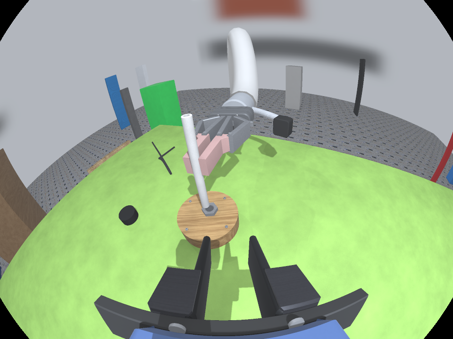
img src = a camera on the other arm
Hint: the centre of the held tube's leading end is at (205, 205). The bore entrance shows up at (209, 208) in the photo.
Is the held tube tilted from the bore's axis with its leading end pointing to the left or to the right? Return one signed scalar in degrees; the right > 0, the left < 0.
-2
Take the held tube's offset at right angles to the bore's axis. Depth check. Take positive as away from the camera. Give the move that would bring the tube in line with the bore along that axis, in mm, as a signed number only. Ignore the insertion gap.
-3.1
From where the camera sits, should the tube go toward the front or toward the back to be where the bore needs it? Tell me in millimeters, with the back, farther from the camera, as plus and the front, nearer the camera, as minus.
-3.1 mm
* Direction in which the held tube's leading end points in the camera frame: [0.06, 0.78, 0.62]
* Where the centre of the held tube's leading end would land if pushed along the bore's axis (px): (206, 207)
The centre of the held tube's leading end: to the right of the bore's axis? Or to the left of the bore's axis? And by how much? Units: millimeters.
Left, 4.1 mm
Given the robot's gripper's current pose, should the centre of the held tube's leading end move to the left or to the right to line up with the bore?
Right
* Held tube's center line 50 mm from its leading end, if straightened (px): (198, 179)
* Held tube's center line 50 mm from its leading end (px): (199, 179)
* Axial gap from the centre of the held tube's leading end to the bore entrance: 4.9 mm
